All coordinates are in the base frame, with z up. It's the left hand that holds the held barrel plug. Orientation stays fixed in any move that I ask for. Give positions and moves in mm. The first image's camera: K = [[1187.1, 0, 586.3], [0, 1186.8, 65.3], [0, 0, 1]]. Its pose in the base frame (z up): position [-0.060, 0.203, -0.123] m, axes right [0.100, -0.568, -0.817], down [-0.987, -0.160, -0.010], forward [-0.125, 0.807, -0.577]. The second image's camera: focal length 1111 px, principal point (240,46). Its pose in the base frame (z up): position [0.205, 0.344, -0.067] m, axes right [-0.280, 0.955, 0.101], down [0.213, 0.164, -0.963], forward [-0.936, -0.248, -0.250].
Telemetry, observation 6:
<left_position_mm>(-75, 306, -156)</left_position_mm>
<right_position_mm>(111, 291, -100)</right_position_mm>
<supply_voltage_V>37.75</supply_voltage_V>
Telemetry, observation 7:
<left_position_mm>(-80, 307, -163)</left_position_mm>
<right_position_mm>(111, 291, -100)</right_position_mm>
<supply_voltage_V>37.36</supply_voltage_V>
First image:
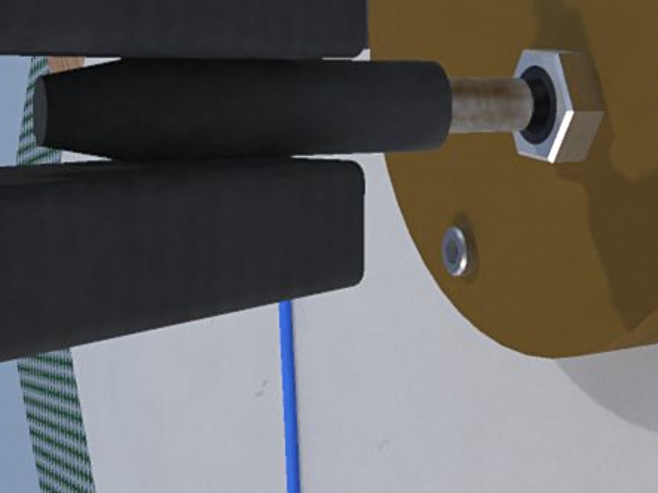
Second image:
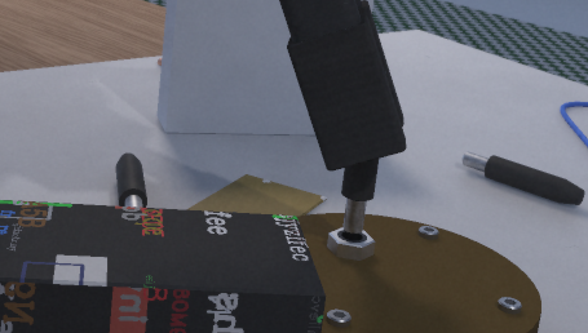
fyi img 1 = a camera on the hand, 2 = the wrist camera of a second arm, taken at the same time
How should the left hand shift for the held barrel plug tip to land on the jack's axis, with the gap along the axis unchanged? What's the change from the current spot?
(0, 0, 0)
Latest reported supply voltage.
37.36 V
